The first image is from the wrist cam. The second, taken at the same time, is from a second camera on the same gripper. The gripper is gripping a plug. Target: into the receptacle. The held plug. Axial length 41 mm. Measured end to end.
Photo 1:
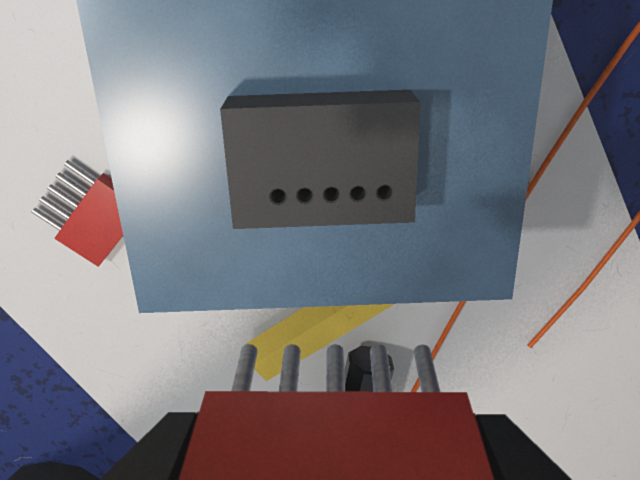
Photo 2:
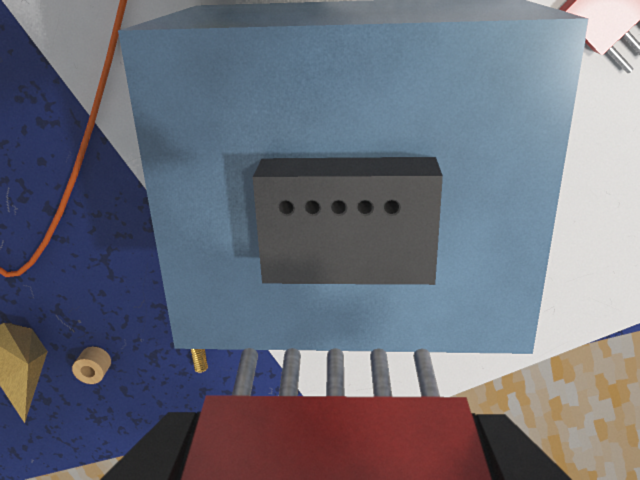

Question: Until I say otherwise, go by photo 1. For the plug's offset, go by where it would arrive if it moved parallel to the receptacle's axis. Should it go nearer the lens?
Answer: Yes
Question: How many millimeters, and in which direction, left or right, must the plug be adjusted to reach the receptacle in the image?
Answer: 2.3 mm, right
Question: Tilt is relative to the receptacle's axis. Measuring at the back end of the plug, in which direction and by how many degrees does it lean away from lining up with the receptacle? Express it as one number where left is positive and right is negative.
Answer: +2°
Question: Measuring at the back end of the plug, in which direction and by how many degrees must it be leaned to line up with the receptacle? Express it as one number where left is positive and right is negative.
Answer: -2°
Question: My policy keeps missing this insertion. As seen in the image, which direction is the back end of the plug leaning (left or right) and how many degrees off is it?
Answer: Left, 2 degrees
